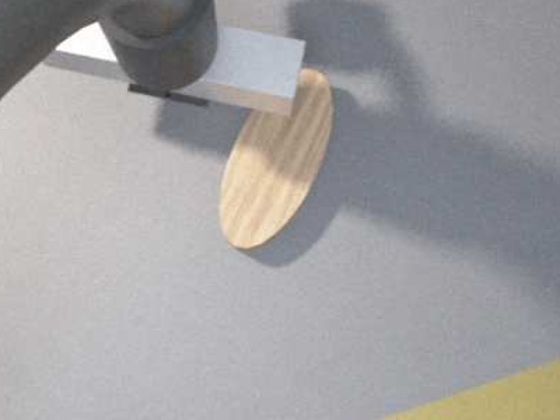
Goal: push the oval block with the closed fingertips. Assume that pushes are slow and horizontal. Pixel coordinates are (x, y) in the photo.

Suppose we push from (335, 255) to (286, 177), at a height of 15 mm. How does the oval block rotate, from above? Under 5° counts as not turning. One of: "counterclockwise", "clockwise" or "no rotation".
no rotation
